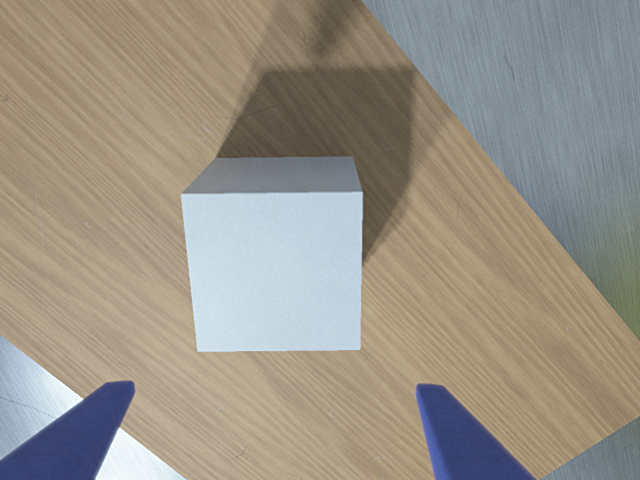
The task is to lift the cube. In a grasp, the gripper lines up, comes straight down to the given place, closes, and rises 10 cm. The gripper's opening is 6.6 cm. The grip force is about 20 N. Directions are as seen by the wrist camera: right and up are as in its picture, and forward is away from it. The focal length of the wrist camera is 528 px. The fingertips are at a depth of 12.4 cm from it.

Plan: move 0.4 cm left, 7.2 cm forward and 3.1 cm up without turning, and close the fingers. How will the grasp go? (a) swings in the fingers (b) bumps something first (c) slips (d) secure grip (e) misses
d

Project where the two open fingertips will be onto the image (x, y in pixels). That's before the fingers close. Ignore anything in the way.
(191, 249) and (368, 251)

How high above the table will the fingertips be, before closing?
3.5 cm

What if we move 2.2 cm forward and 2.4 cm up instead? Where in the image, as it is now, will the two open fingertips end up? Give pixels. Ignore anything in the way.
(162, 277) and (401, 280)

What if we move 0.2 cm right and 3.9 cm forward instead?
(185, 351) and (398, 353)

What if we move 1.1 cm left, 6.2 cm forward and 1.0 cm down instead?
(166, 367) and (354, 369)
